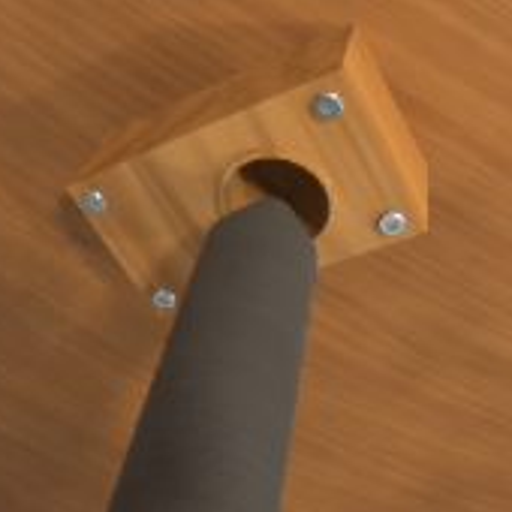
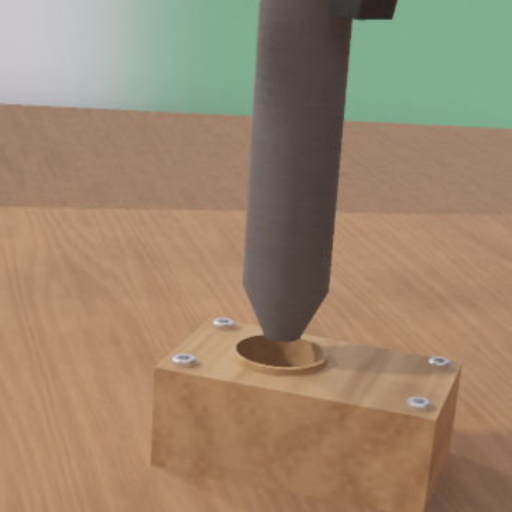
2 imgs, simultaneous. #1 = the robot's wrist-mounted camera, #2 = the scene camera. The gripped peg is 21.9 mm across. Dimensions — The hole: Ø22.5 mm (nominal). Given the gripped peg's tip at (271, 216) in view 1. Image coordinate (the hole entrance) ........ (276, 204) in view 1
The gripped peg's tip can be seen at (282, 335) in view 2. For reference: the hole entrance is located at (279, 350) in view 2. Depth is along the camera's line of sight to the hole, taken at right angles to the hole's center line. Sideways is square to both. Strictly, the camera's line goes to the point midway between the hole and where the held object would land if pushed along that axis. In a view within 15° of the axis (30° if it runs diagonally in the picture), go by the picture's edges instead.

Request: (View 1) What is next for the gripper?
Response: It's lined up and straight, so slide it straight in.
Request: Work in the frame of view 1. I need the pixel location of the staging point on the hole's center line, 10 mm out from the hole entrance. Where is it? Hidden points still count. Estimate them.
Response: (266, 232)
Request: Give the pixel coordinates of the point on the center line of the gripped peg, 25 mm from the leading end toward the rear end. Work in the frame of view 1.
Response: (249, 299)
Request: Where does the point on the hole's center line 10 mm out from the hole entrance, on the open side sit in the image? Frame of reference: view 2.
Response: (282, 314)
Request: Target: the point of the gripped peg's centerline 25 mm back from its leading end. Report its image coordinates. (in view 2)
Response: (289, 241)
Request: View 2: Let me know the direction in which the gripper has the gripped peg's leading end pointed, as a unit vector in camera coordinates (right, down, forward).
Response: [-0.12, 0.93, 0.35]
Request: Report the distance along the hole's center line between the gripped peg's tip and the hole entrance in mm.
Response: 4 mm
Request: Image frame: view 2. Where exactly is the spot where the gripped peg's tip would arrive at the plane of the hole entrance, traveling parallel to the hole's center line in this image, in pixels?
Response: (281, 350)
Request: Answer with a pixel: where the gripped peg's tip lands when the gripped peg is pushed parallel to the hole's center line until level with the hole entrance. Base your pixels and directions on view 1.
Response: (275, 205)
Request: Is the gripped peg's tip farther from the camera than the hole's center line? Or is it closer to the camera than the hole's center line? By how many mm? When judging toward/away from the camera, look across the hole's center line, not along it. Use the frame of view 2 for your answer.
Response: 0 mm
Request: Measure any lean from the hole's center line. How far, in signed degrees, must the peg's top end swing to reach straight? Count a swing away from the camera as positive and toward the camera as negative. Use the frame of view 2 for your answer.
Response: -2.1°
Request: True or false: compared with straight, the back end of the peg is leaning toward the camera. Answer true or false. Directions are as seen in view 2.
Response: false
